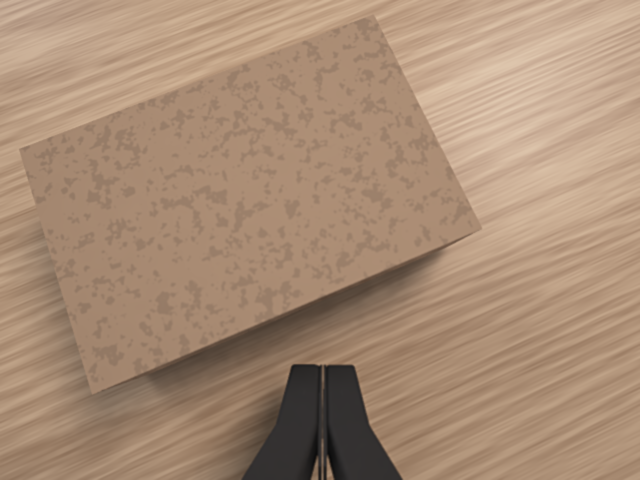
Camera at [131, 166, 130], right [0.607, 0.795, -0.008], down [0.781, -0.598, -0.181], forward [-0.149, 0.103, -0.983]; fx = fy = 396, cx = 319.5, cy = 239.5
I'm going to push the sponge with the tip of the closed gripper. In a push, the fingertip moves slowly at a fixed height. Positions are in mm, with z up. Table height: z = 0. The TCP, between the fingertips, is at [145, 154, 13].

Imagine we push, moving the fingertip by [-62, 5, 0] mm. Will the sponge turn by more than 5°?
Yes
